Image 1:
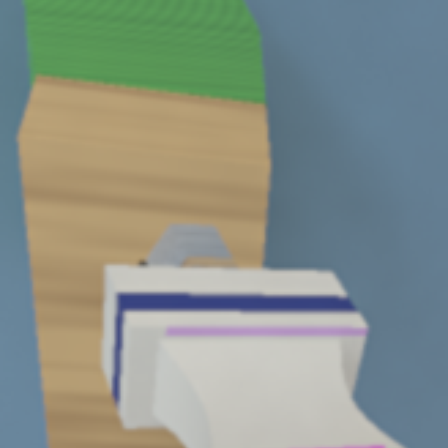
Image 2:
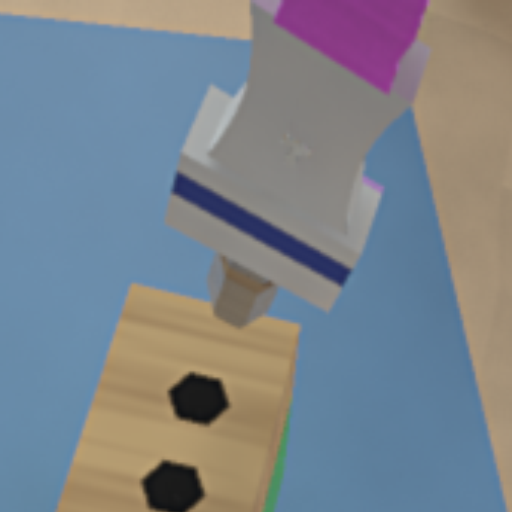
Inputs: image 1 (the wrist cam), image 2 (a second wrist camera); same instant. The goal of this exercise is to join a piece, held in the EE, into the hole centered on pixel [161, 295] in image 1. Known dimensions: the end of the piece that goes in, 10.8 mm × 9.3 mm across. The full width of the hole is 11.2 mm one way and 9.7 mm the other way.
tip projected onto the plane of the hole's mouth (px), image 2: (233, 346)
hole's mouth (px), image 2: (198, 398)
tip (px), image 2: (233, 304)
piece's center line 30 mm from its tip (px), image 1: (255, 392)
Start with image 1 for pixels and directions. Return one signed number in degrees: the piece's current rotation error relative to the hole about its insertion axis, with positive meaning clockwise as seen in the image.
4
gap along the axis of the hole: 9.8 mm
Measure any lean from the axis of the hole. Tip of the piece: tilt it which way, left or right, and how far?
15° to the right
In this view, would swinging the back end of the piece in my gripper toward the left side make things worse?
No
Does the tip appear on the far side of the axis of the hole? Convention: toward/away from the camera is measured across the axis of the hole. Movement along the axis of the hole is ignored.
no
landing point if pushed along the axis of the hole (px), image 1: (187, 216)
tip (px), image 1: (185, 253)
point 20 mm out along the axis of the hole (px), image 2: (193, 312)
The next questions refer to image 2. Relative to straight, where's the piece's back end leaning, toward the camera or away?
It's leaning toward the camera.
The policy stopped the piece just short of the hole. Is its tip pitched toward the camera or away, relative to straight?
Its tip is pitched away from the camera.
